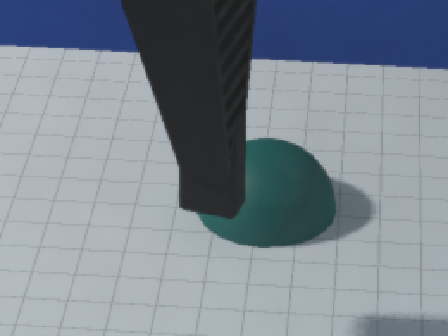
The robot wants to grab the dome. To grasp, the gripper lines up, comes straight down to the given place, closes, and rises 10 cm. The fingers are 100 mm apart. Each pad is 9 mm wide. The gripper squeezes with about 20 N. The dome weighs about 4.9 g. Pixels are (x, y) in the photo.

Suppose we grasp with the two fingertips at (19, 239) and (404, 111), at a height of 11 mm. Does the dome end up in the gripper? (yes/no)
no
